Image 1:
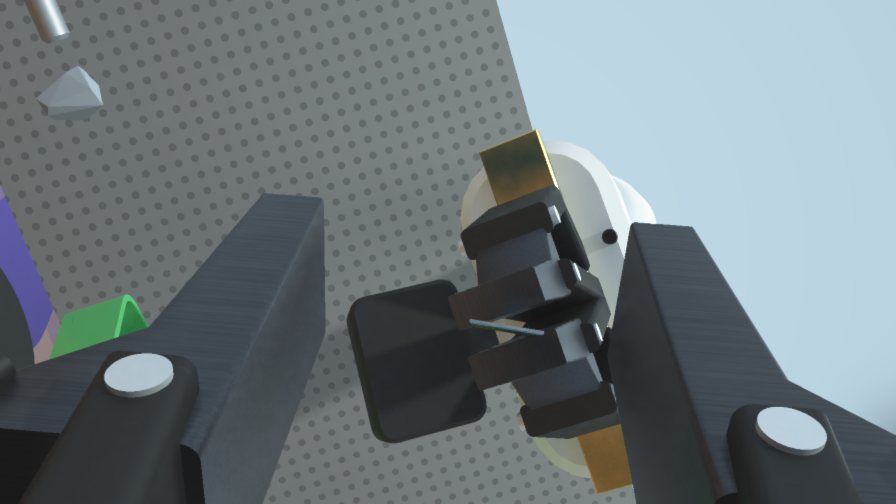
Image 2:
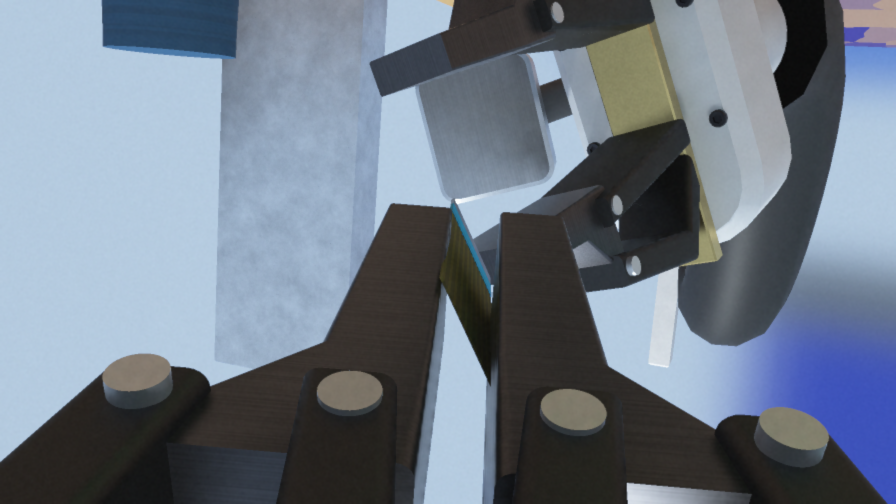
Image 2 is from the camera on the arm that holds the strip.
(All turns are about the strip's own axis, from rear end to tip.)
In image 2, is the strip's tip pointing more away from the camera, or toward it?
Away
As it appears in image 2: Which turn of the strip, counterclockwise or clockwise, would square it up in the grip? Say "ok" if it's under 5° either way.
Clockwise
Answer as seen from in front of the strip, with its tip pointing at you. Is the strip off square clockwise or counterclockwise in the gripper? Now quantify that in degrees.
28° clockwise
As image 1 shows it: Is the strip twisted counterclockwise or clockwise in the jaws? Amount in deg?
28° clockwise
